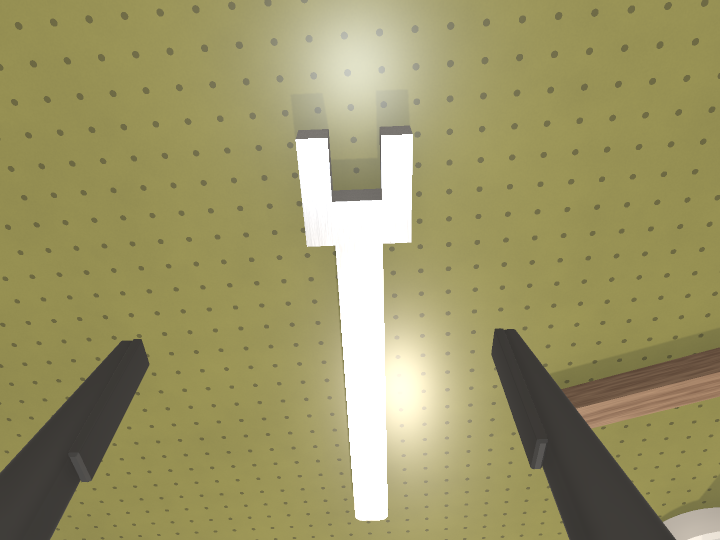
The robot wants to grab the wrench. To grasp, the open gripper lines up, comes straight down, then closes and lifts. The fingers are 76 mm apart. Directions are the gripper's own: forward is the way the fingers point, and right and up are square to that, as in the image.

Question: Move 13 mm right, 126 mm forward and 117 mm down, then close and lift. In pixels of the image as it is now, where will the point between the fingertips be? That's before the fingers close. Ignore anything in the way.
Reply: (370, 361)

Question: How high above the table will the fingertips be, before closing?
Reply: 6 mm

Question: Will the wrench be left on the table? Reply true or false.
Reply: false

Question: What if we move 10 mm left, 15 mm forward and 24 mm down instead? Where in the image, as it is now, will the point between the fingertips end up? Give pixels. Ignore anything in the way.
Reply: (289, 378)

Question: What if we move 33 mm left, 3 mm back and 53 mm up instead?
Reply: (86, 108)

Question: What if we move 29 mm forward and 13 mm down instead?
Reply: (328, 316)

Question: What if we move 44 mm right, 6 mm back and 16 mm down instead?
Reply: (517, 410)

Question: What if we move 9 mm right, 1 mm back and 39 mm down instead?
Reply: (363, 464)

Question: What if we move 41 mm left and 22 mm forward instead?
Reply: (163, 295)

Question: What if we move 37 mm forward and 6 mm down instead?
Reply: (328, 279)

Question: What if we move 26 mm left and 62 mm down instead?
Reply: (244, 519)
